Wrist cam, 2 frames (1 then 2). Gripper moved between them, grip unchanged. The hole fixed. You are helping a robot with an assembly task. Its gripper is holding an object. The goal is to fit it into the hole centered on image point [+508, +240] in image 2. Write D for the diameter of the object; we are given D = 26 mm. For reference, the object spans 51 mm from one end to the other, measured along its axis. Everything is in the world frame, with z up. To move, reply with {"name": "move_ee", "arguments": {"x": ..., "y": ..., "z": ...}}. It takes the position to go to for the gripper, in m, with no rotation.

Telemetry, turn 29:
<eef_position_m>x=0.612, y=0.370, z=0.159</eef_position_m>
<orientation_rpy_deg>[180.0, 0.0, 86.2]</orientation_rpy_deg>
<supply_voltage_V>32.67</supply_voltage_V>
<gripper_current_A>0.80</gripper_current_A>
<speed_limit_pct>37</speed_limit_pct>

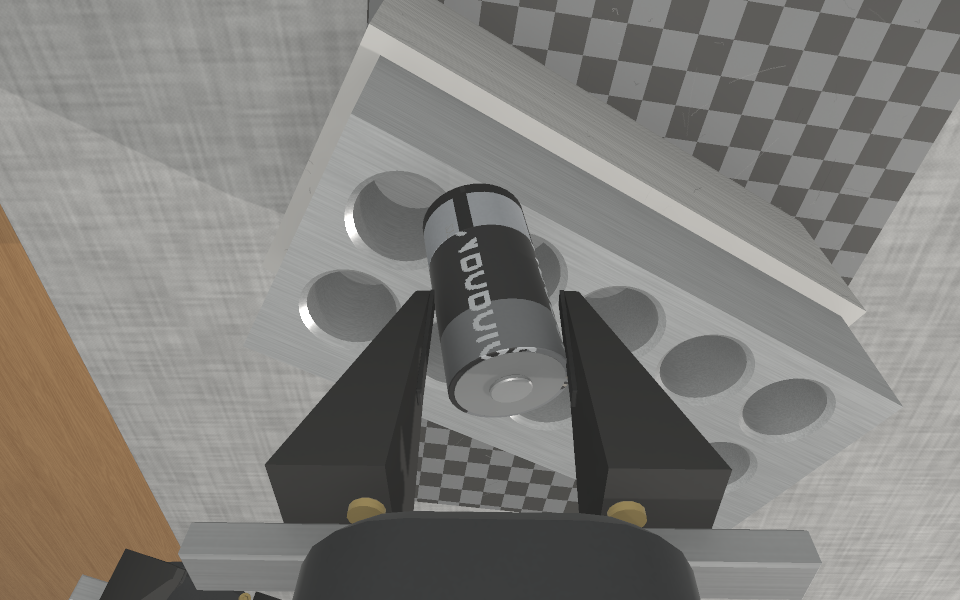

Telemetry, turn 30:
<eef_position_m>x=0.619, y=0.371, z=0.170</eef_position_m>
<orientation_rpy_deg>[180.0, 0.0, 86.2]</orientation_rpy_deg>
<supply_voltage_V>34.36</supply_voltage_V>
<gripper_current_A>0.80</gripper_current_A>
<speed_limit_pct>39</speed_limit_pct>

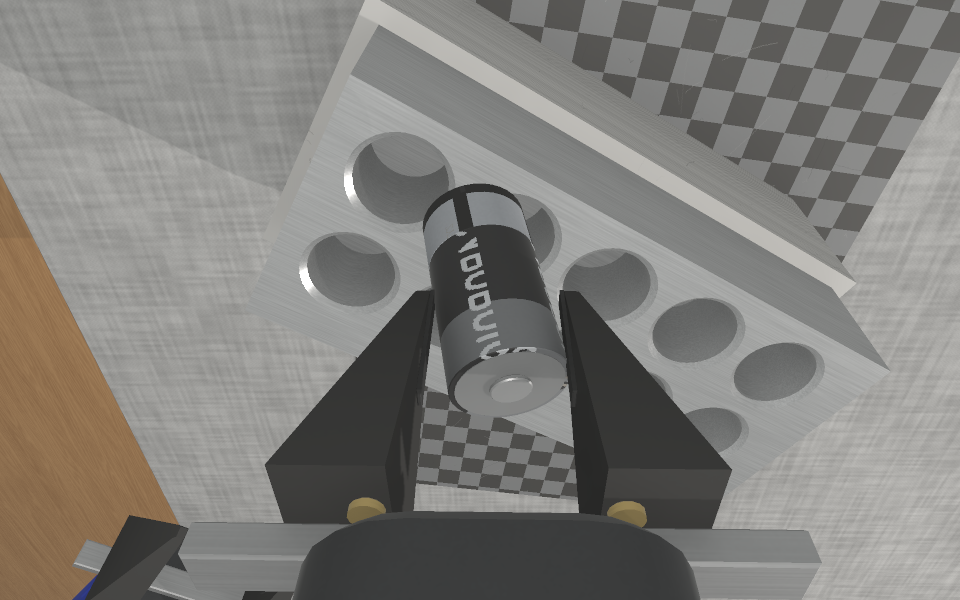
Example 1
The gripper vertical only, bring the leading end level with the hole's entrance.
{"name": "move_ee", "arguments": {"x": 0.619, "y": 0.371, "z": 0.147}}
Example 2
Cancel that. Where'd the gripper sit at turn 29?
x=0.612, y=0.370, z=0.159
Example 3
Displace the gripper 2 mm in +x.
{"name": "move_ee", "arguments": {"x": 0.621, "y": 0.371, "z": 0.170}}
